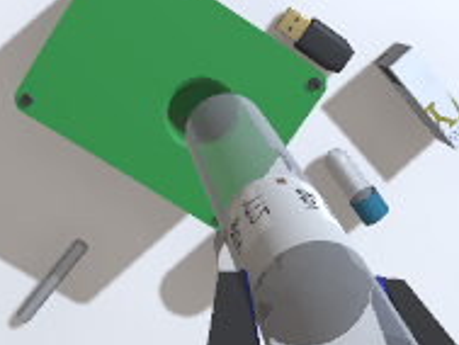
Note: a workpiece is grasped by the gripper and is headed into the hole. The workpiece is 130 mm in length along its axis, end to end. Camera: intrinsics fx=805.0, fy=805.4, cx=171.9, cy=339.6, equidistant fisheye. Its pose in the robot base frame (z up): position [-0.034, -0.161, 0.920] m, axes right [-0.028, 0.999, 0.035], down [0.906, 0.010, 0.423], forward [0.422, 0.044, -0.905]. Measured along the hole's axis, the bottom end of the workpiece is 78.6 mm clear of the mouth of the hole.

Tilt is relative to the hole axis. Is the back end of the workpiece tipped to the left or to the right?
right
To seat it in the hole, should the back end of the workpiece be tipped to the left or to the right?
left
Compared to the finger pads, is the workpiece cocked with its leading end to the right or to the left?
left
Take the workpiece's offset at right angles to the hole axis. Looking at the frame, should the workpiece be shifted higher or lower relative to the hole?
Lower
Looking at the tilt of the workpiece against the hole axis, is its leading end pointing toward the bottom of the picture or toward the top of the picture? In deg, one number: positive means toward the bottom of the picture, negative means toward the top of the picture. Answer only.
-9
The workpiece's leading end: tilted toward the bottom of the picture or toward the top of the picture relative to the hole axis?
up
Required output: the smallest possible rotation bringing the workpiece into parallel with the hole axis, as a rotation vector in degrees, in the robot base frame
[5, -9, 0]
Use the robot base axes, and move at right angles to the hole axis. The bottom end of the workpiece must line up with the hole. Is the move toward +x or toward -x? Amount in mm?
+x, 7.2 mm
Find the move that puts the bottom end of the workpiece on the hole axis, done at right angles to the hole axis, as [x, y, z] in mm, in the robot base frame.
[7.2, -1.6, 0.0]
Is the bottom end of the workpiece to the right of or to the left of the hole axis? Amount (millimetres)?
right, 1.8 mm
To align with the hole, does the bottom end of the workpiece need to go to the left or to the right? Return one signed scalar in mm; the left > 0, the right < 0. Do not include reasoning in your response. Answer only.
1.8
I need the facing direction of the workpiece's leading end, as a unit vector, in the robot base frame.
[-0.15, -0.09, -0.98]
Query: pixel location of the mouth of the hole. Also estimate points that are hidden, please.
[200, 114]
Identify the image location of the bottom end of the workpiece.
[224, 131]
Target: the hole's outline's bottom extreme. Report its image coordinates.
[200, 146]
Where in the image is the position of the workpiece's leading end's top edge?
[226, 96]
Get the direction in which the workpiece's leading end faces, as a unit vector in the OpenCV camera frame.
[-0.12, -0.56, 0.82]
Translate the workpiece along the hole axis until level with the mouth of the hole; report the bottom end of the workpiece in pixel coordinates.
[205, 96]
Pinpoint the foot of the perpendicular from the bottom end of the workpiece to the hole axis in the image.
[218, 154]
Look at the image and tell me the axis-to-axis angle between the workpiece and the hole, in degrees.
10°
